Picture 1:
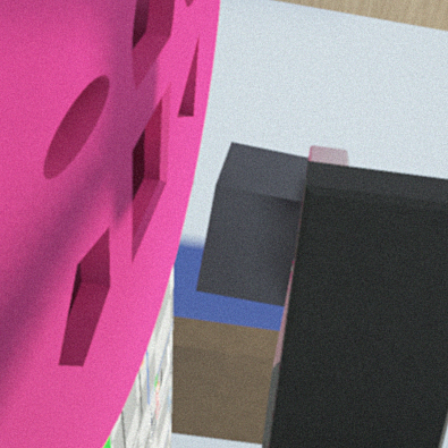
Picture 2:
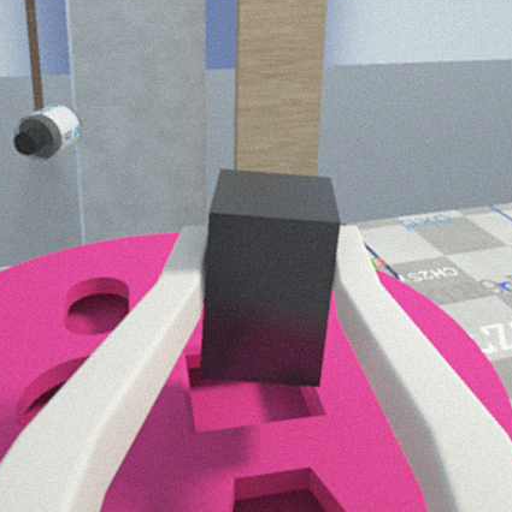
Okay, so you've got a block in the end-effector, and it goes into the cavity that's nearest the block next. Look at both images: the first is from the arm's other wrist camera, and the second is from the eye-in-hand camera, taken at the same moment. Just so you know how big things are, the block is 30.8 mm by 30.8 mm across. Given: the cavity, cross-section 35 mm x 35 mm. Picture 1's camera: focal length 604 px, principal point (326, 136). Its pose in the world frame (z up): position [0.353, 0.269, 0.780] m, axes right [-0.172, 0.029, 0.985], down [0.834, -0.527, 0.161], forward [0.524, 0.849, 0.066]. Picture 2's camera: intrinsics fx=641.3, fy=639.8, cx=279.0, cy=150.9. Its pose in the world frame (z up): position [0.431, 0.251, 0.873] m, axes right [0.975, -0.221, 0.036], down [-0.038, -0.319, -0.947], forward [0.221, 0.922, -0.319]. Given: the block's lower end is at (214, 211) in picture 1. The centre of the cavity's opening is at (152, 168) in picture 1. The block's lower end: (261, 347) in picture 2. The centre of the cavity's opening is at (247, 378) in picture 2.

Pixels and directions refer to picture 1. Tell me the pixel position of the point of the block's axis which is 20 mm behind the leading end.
(285, 225)

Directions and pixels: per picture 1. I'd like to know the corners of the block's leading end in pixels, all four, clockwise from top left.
(231, 141), (213, 233), (195, 291), (215, 184)

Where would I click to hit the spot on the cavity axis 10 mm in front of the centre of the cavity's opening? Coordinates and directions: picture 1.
(186, 174)

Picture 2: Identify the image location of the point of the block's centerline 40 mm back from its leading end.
(273, 215)

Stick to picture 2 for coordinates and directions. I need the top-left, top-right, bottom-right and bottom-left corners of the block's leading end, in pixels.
(211, 312), (313, 320), (319, 387), (199, 378)

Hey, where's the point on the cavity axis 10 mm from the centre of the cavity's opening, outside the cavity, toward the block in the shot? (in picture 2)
(248, 351)

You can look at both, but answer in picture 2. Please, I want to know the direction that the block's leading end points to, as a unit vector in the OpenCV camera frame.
[-0.09, 0.95, 0.30]

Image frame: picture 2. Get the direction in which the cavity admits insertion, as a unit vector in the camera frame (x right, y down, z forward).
[-0.04, 0.95, 0.32]

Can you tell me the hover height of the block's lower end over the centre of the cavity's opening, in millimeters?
20.8 mm

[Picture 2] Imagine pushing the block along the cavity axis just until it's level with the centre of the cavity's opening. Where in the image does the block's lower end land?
(259, 408)

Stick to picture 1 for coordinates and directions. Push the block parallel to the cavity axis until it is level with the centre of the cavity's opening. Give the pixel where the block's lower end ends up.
(138, 200)

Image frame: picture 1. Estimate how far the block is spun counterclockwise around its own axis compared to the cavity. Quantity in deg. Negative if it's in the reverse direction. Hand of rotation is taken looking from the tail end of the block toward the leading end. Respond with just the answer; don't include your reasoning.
-13

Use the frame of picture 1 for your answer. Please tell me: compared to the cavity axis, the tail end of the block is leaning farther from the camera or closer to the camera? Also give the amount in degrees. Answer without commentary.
farther, 2°

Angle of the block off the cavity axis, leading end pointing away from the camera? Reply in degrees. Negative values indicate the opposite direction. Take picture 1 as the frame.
-2

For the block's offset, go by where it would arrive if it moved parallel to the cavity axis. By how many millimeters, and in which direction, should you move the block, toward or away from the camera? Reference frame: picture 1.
9.7 mm away from the camera

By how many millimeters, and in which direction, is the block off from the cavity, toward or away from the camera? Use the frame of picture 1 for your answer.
9.7 mm toward the camera

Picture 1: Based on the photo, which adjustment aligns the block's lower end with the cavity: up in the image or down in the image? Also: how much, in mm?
up, 9.3 mm

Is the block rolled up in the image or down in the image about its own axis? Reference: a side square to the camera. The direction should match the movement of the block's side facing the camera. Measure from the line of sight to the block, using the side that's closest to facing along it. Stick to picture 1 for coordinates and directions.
down
